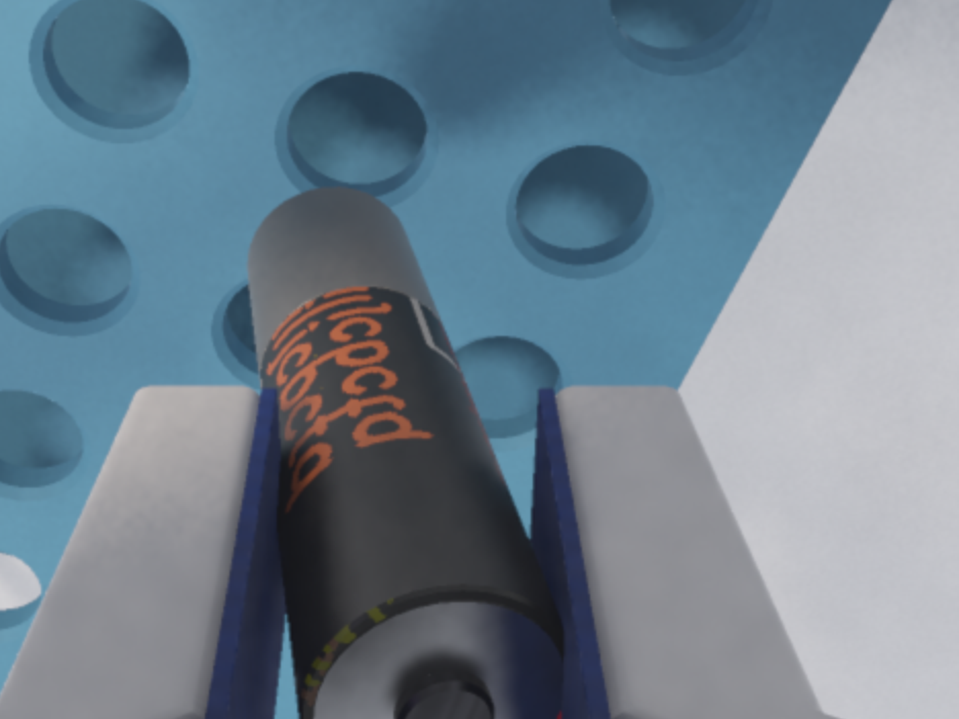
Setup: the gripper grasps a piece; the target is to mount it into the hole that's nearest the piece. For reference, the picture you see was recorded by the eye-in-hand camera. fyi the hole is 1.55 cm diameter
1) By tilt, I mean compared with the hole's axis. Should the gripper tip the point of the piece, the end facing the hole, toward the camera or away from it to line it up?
Toward the camera

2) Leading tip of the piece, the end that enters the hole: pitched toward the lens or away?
Away

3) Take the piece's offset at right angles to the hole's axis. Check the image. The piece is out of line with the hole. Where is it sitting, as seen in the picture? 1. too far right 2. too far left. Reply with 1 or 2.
2

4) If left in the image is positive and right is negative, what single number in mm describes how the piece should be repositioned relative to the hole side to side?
-1.6 mm

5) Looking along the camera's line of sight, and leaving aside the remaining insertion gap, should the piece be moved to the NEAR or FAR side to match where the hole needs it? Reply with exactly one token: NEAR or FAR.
FAR

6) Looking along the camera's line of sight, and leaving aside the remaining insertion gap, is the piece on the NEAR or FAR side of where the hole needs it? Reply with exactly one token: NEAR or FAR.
NEAR

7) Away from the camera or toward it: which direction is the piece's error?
Toward the camera.

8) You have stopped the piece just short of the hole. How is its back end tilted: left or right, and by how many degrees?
Right, 9°

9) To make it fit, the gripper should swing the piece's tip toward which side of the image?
Right

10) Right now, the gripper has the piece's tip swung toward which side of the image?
Left
